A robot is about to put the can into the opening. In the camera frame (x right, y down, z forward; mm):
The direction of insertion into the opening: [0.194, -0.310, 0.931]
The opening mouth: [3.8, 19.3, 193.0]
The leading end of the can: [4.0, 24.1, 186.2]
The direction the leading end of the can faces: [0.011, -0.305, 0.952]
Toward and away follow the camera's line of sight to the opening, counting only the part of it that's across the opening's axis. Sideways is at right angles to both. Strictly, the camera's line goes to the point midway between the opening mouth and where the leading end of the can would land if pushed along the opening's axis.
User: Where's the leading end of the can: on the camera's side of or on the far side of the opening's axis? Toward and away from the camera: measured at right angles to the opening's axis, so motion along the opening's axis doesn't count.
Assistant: far side

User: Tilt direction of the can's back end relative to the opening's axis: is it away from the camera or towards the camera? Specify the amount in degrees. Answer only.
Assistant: towards, 4°

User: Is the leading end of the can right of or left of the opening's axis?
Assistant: right

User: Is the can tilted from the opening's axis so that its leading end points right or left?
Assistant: left
